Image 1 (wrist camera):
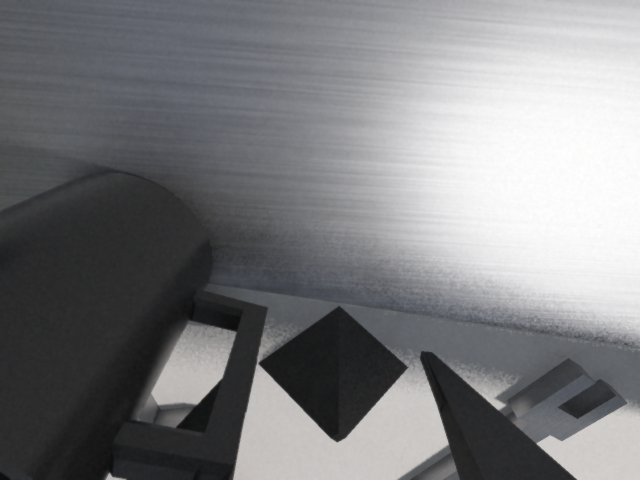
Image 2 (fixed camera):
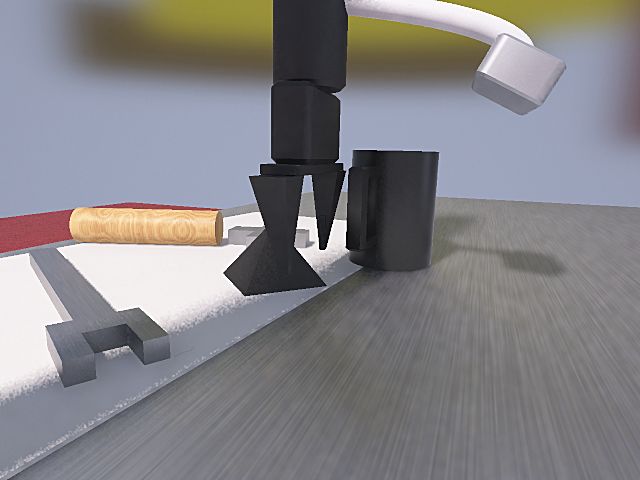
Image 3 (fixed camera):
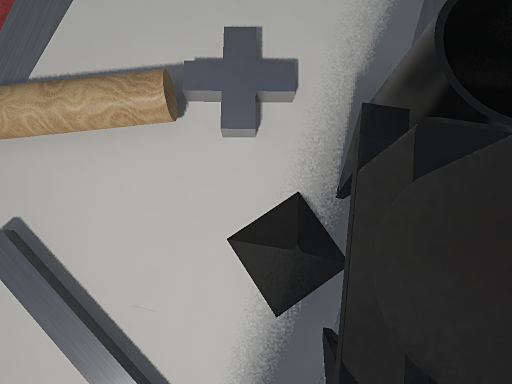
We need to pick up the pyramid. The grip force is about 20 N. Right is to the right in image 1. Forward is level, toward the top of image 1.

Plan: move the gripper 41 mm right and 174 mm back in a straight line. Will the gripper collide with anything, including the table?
No.
